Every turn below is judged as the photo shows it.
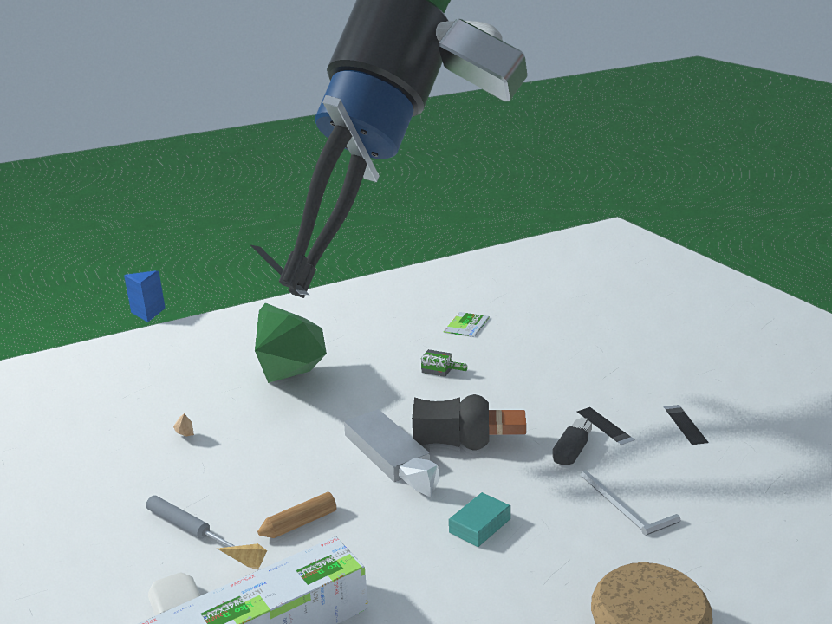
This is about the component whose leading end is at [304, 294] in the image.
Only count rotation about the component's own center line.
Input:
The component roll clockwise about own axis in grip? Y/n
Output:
no
